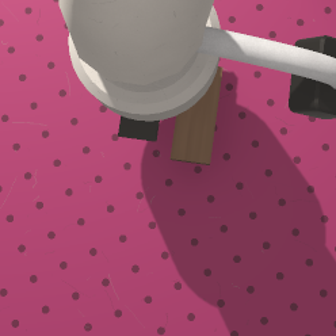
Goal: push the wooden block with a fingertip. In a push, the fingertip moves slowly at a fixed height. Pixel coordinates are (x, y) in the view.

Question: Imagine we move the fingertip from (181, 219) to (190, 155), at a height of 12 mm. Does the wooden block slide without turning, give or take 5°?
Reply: Yes
